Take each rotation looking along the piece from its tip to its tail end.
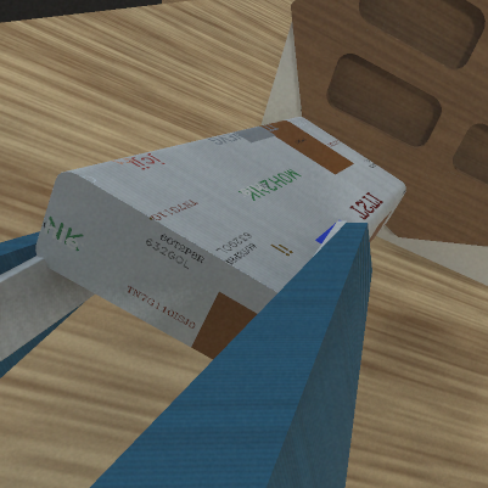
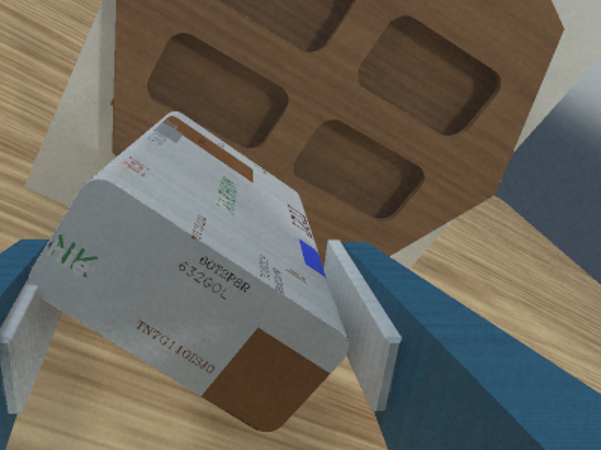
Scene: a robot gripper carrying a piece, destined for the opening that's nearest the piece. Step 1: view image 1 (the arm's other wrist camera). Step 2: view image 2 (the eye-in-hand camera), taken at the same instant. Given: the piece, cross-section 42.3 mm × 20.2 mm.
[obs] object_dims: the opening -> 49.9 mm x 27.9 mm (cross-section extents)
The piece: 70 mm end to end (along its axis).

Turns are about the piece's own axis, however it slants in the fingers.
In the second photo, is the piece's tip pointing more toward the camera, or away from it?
away
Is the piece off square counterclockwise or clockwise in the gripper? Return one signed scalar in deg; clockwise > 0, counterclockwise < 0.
-32.3
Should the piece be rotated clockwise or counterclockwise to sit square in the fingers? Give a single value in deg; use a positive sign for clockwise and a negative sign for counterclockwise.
+32.3
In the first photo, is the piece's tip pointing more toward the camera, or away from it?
away
